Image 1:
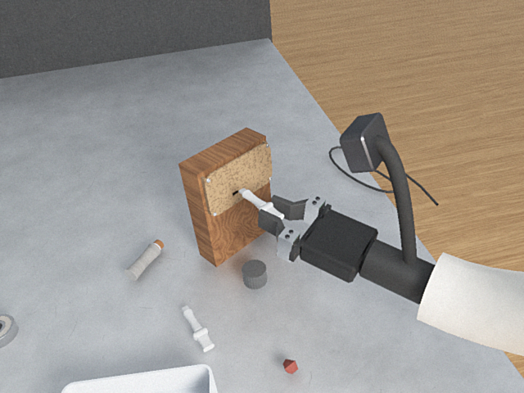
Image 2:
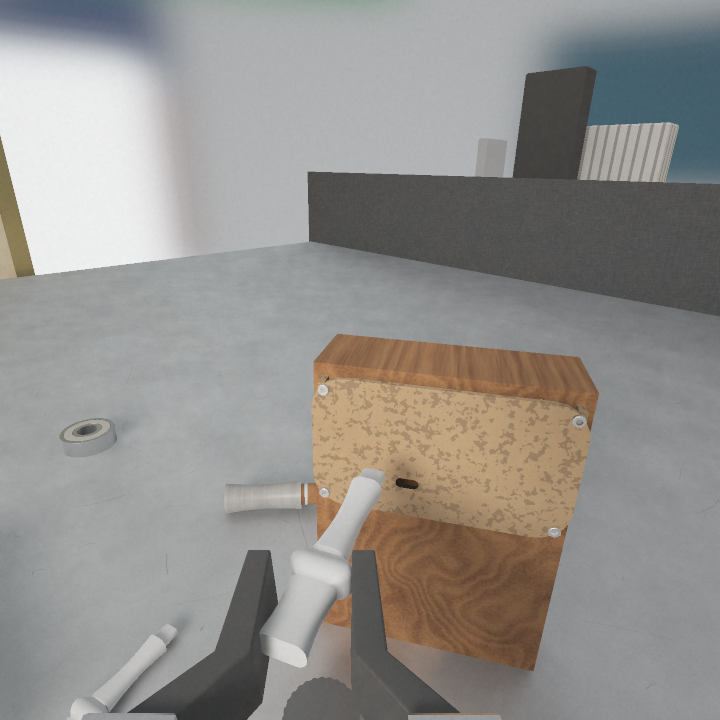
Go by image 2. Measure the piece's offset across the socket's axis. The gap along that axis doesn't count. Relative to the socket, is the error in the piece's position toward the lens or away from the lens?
Toward the lens

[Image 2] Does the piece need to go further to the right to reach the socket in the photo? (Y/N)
Y

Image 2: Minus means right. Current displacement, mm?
13 mm

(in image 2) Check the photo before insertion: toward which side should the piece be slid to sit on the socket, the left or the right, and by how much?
The right, 13 mm

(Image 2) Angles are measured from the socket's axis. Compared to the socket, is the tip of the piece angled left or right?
Right.

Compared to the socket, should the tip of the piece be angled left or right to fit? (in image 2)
Left.
